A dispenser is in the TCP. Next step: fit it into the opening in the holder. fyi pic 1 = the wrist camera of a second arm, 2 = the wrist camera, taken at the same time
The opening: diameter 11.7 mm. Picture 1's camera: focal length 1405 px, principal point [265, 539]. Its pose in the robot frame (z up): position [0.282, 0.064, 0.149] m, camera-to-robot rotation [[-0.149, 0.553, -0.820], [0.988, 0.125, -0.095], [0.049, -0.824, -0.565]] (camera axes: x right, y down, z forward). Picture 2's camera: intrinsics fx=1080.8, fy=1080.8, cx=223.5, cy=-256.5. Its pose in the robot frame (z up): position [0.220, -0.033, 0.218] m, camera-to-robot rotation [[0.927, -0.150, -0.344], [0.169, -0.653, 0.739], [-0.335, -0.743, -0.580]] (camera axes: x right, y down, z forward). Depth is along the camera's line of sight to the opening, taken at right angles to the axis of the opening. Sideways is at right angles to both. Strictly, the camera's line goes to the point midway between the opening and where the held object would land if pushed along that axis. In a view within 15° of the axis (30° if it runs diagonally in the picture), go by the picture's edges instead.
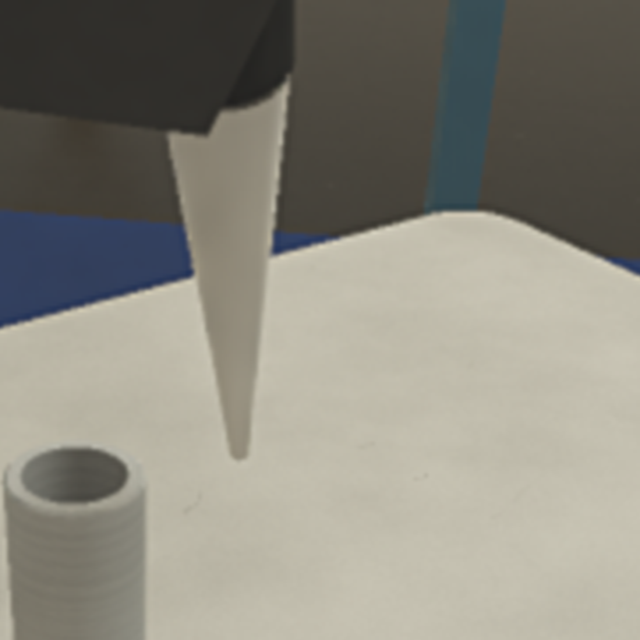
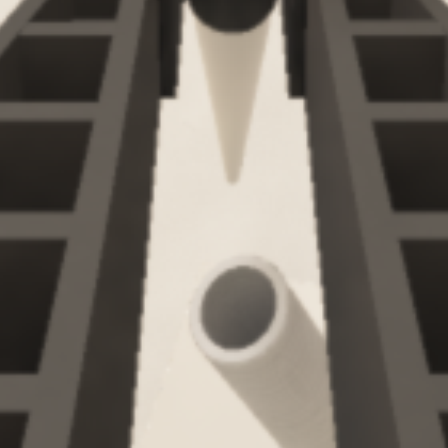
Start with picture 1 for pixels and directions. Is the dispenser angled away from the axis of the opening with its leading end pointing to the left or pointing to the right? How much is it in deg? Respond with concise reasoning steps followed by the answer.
Leading end at [239, 452]
30 mm back along its center line: [230, 237]
If it were straight, that would be at [251, 180]
The difference has a component of 25.8 px to the left
At about 10.87 px/mm, that's 25.8 / 10.87 = 2.4 mm
Its upper end leans asin(2.4 / 30) = 5° that way, so its leading end points to the right
Answer: 5 deg right
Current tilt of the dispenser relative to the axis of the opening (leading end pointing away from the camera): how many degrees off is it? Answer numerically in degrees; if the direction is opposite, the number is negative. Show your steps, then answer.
If it were straight, the dispenser would be seen about 59° from end-on
It's seen about 40° from end-on
Its upper end leans 59 - 40 = 19° nearer to the camera, so its leading end points further from the camera
Answer: 19
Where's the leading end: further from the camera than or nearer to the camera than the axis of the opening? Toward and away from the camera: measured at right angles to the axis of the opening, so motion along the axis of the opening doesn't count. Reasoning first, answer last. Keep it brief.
Picture 1: leading end at [239, 452], opening at [74, 474]
Picture 2: leading end at [232, 178], opening at [238, 307]
Let g be the gap along the axis, d the offset away from picture 1's camera, and s the offset to the right in picture 1
s ≈ 17.6 mm
In picture 1 it looks 1.9 mm out along the axis: 0.85 g + 0.53 d - 0.04 s = 1.9
In picture 2 it looks 10.7 mm across the axis (right is positive): -0.83 d + 0.55 s = 10.7
Solving: g = 3.8 mm, d = -1.2 mm
Answer: nearer
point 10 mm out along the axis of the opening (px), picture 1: [72, 392]
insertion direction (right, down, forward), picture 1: [-0.05, 0.82, 0.56]
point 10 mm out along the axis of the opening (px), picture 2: [214, 274]
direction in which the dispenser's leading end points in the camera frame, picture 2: [0.01, 0.74, 0.67]
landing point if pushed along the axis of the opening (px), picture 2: [240, 190]
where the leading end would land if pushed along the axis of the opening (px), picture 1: [238, 481]
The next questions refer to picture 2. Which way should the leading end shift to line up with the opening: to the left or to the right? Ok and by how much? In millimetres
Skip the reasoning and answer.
9.9 mm left
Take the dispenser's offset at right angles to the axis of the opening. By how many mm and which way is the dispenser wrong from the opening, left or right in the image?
9.9 mm right
